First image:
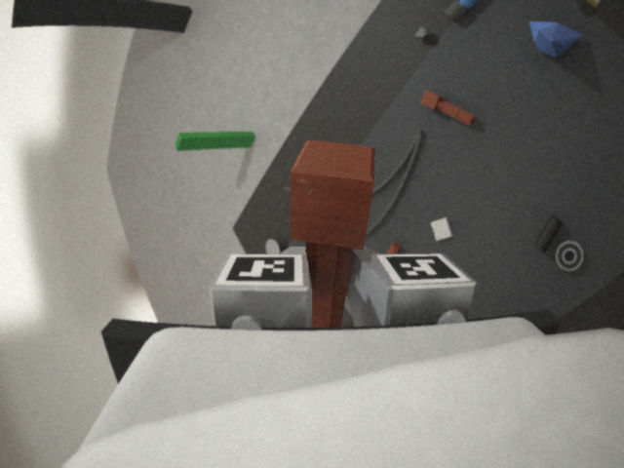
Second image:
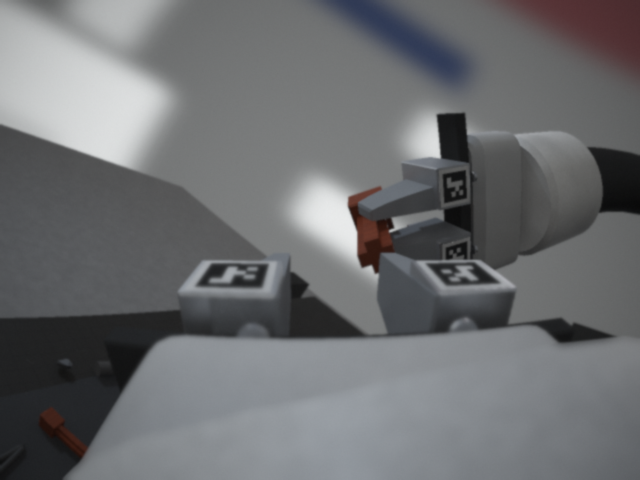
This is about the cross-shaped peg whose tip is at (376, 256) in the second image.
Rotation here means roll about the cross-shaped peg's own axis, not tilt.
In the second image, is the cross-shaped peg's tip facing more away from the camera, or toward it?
Toward
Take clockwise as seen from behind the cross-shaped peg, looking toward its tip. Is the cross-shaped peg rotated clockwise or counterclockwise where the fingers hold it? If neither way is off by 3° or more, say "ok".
Clockwise
